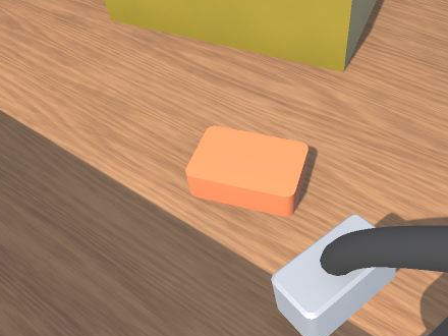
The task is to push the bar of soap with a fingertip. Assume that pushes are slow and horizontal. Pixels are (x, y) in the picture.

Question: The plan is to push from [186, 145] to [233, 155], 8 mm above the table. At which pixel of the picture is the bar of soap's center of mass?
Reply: [248, 169]

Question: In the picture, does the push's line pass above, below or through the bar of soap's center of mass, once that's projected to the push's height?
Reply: Above it

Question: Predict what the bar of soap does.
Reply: It slides, and turns clockwise by about 20° (seen from above).
